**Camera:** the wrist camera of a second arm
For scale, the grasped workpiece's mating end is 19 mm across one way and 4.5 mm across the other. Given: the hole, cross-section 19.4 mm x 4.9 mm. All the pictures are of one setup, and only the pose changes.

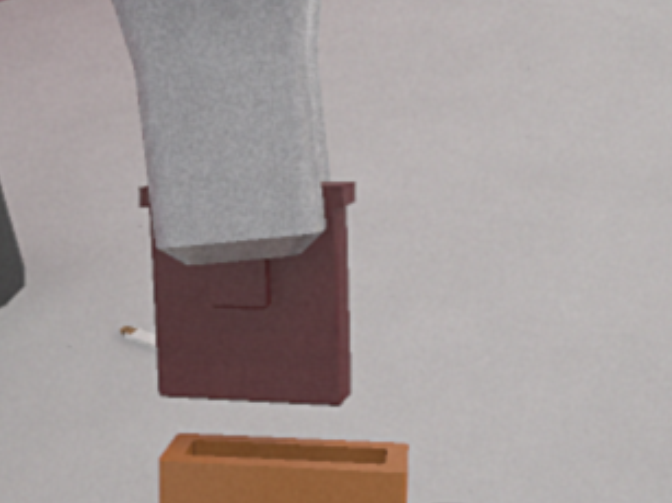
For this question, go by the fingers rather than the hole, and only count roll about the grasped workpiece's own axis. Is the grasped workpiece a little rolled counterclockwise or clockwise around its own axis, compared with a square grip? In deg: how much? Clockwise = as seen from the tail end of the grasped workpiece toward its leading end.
Clockwise, 11°

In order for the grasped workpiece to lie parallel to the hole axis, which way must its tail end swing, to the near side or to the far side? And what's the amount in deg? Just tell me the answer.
0°

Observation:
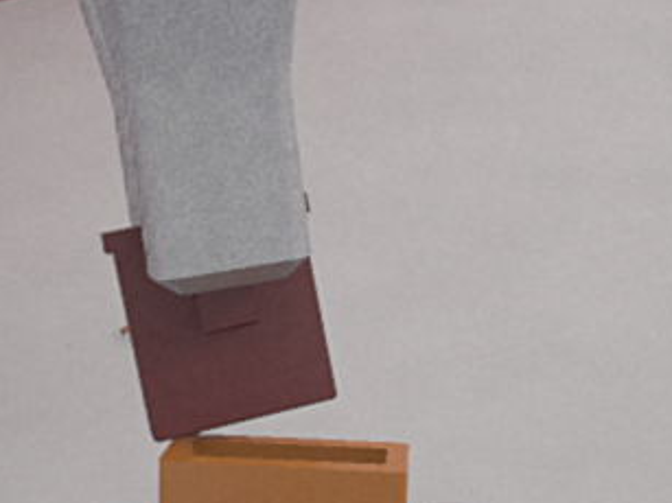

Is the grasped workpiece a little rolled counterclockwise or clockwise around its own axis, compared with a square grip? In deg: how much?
0°

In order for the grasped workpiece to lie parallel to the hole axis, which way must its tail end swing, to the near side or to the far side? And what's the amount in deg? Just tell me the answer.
Near side, 3°

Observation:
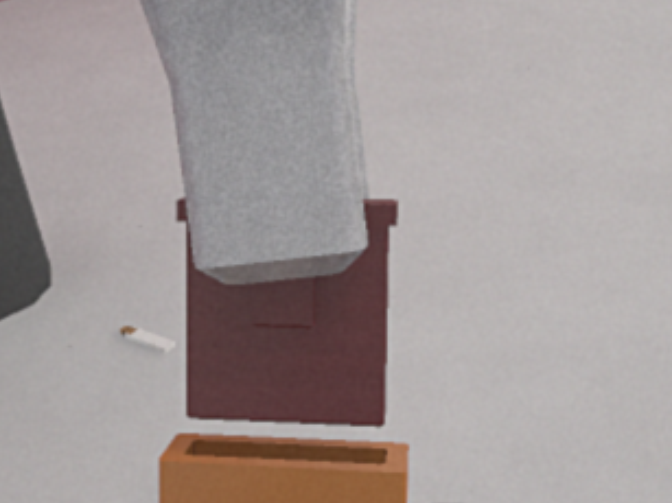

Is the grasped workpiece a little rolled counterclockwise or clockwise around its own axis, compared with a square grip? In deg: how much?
0°

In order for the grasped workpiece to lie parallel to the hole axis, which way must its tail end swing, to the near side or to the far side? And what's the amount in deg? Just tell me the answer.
0°

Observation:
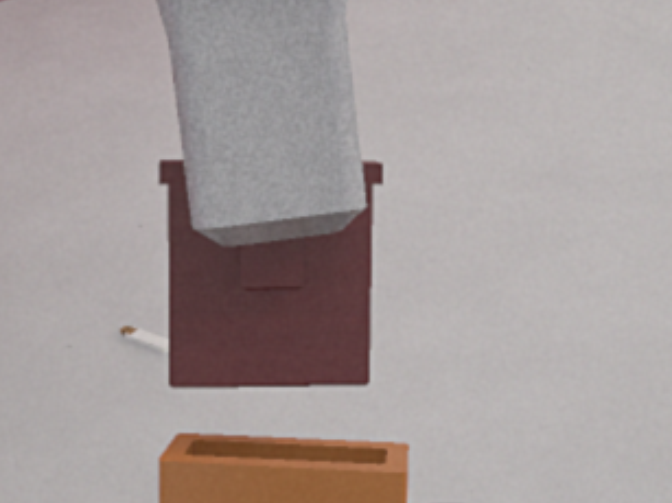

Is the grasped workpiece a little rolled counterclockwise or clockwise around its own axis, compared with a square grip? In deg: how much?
0°

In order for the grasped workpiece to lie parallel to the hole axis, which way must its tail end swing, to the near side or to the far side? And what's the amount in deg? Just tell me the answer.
0°

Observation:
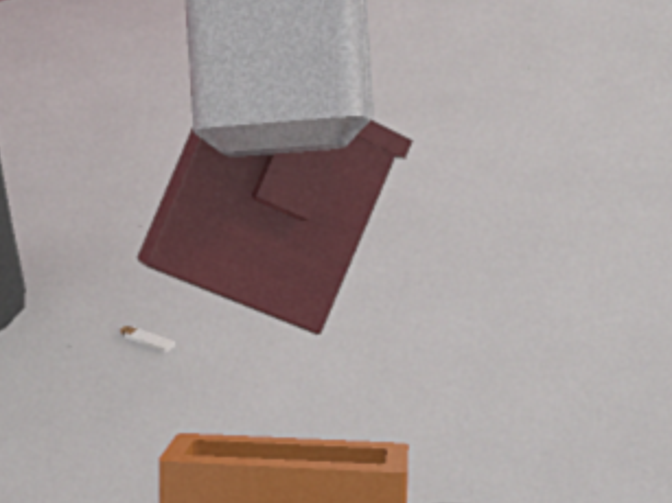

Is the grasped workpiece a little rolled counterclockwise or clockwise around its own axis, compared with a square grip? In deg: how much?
Counterclockwise, 28°

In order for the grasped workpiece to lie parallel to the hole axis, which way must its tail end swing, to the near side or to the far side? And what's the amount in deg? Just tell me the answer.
Near side, 8°

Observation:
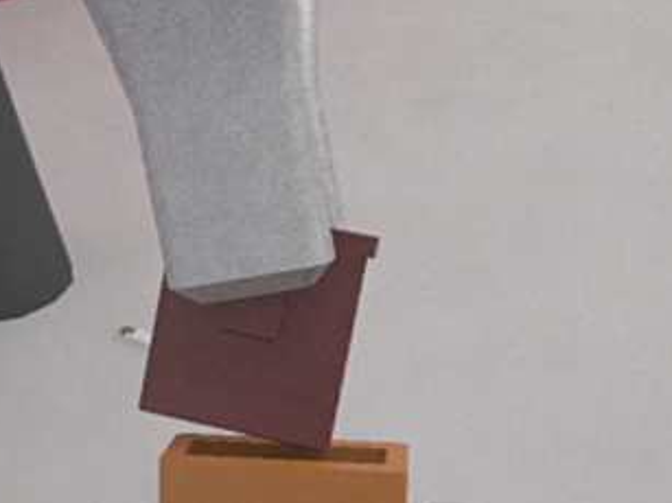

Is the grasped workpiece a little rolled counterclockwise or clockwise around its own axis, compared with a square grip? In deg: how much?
0°

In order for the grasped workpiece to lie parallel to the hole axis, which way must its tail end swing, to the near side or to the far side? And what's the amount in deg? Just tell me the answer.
Near side, 4°

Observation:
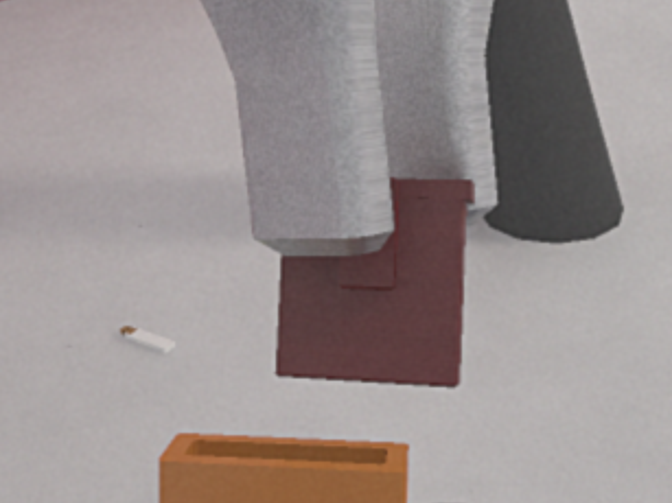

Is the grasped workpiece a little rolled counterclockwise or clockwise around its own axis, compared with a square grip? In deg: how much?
Counterclockwise, 29°

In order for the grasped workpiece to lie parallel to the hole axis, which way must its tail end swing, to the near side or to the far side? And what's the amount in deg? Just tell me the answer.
Near side, 11°

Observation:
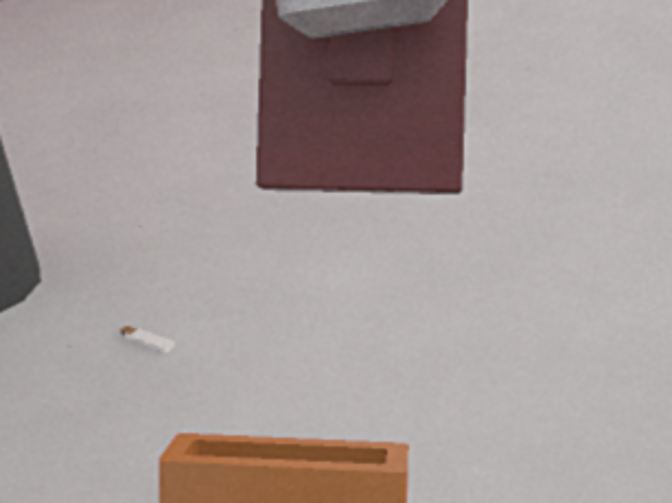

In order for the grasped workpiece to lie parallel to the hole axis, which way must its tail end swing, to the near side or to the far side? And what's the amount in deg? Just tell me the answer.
Near side, 8°
